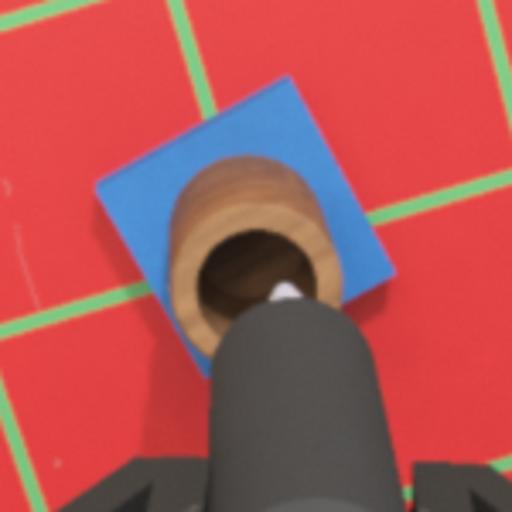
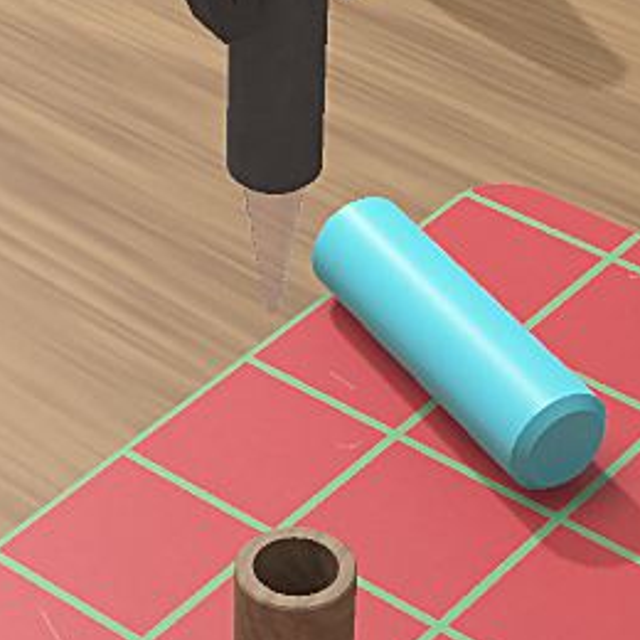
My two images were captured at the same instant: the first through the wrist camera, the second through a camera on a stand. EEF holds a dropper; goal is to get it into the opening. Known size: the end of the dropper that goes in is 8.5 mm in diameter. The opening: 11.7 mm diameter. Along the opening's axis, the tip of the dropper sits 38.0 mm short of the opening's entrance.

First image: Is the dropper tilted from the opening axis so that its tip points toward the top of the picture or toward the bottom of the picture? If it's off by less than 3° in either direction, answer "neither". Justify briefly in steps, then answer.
Tip at [285, 293]
30 mm back along its center line: [296, 406]
If it were straight, that would be at [307, 394]
The difference has a component of 12.7 px toward the bottom of the picture
At about 14.34 px/mm, that's 12.7 / 14.34 = 0.9 mm
Its tail end leans asin(0.9 / 30) = 2° that way, so its tip points toward the top of the picture
So: neither
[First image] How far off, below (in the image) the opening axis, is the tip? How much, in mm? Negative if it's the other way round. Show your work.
Tip at [285, 293], opening at [256, 289]
Gap along the axis ≈ 38.0 mm
Pushed straight in, it lands at [265, 203]
Its miss has a component of 85.9 px toward the top of the picture
Scale that way ≈ 10.39 px/mm
Offset = 85.9 / 10.39 = 8.3 mm
So: -8.3
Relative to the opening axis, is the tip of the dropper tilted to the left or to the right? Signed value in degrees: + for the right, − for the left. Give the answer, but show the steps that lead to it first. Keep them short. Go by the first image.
Tip at [285, 293]
30 mm back along its center line: [296, 406]
If it were straight, that would be at [307, 394]
The difference has a component of 10.8 px to the left
At about 14.84 px/mm, that's 10.8 / 14.84 = 0.7 mm
Its tail end leans asin(0.7 / 30) = 1° that way, so its tip points to the right
So: 1
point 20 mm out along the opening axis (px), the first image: [265, 340]
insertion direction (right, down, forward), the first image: [-0.06, -0.33, 0.94]
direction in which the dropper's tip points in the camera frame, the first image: [-0.03, -0.35, 0.93]
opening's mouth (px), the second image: [295, 566]
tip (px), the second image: [271, 310]
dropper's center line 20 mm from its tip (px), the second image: [274, 185]
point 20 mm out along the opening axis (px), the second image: [299, 454]
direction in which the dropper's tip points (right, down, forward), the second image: [0.03, 0.75, 0.66]
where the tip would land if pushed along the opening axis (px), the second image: [266, 529]
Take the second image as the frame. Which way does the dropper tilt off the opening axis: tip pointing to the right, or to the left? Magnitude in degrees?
0°
